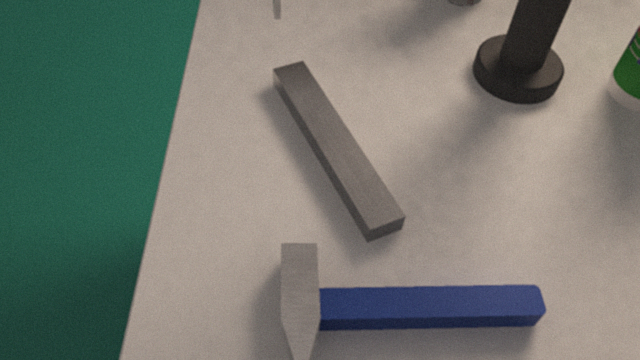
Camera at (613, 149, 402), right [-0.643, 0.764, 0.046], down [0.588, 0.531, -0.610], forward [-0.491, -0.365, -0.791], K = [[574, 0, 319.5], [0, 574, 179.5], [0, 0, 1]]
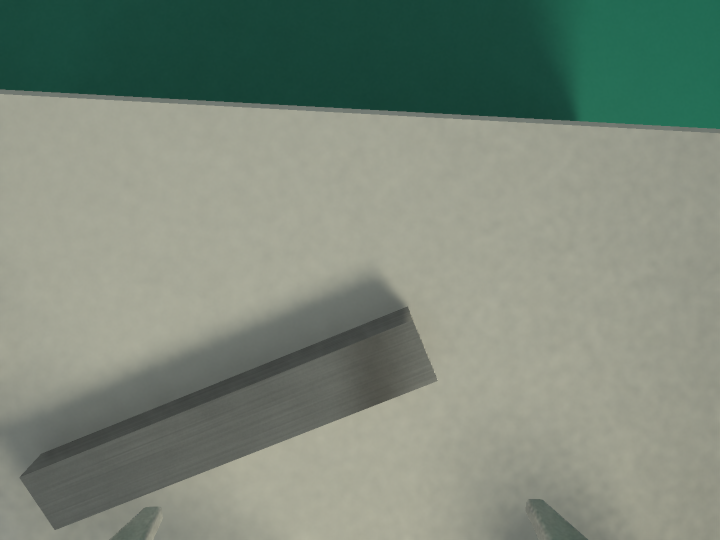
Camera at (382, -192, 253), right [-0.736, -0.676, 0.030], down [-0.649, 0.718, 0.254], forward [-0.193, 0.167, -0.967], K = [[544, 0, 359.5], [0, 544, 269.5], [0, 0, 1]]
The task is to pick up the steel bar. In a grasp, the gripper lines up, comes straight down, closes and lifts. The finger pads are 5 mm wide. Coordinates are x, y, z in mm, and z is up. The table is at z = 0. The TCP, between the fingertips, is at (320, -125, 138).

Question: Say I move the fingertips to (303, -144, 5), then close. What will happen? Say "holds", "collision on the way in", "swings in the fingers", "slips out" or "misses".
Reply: slips out

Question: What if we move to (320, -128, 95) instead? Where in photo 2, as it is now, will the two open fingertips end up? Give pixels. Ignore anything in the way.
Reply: (210, 416) and (489, 411)

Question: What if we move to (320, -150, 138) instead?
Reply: (227, 444) and (601, 438)

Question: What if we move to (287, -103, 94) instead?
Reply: (243, 520) and (505, 515)

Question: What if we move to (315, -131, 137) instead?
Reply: (196, 506) and (556, 499)
